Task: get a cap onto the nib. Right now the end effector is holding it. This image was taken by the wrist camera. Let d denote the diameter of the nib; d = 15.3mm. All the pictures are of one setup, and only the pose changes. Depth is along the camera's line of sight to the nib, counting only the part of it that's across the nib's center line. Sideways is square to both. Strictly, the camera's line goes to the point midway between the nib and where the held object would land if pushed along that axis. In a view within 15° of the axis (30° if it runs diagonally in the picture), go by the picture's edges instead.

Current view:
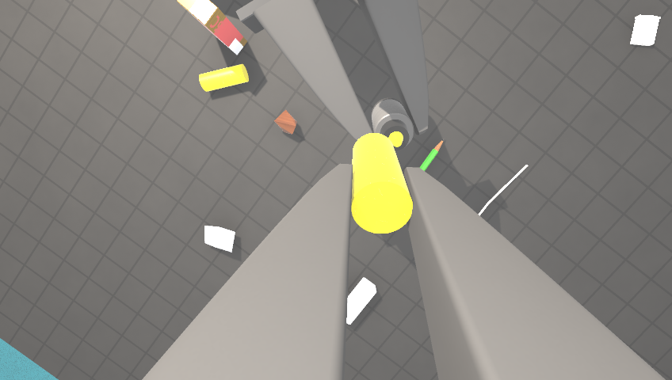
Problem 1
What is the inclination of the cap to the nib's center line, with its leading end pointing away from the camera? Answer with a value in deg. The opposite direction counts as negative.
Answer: 1

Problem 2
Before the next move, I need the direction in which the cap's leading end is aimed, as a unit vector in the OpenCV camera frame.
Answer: [0.06, -0.47, 0.88]

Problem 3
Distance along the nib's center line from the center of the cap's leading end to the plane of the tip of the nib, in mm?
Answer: 12.2 mm

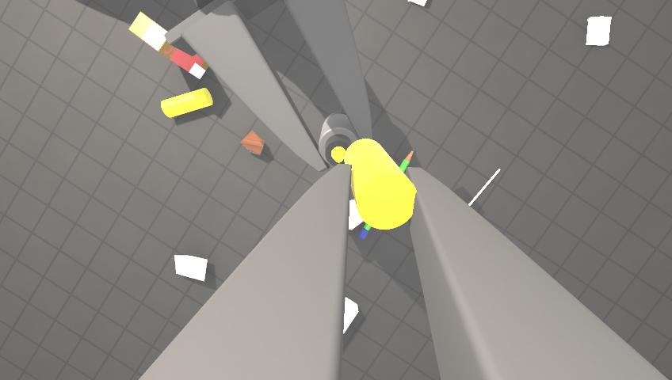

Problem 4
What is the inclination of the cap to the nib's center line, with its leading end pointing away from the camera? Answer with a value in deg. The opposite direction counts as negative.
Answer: 4

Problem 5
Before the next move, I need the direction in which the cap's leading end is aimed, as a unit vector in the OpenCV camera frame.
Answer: [-0.05, -0.37, 0.93]

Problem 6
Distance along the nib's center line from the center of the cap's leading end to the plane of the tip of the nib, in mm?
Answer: 1.1 mm

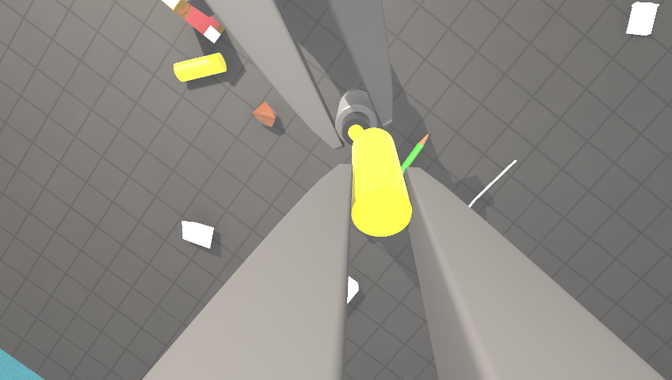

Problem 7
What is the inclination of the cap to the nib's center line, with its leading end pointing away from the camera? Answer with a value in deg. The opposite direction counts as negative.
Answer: -2

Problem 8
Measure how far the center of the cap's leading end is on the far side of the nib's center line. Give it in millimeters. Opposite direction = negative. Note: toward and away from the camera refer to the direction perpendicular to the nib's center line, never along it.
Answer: 5.5

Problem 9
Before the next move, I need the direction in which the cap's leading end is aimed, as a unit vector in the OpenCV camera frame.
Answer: [0.05, -0.55, 0.84]

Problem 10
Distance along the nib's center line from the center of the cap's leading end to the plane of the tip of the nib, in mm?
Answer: 0.6 mm

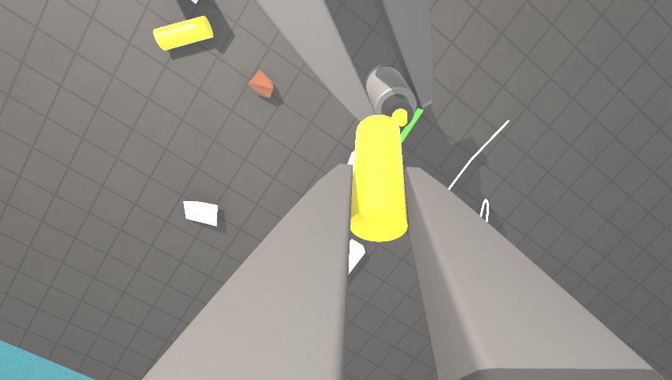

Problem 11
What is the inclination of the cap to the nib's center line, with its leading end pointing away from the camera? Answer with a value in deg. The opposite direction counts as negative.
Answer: -5

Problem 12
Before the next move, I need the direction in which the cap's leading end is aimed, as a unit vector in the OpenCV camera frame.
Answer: [0.09, -0.75, 0.65]

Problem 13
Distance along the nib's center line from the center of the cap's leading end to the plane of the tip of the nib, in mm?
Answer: 8.2 mm

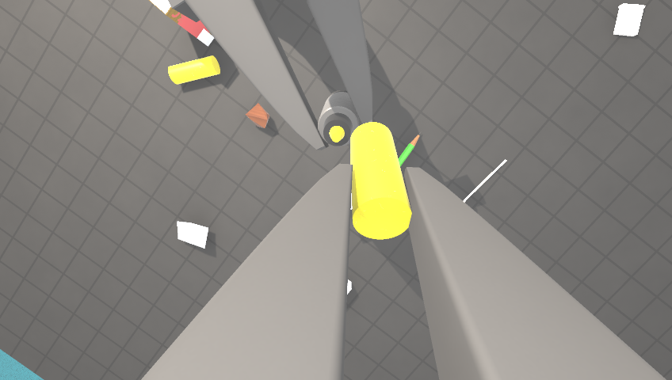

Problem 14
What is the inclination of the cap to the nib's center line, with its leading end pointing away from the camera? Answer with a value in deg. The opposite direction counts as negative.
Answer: -9

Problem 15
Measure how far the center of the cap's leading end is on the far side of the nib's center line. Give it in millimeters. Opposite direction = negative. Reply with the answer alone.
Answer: -0.6

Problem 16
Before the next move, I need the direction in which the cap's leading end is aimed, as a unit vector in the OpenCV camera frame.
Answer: [0.02, -0.64, 0.77]

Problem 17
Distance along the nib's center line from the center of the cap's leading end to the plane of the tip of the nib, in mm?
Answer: 4.5 mm
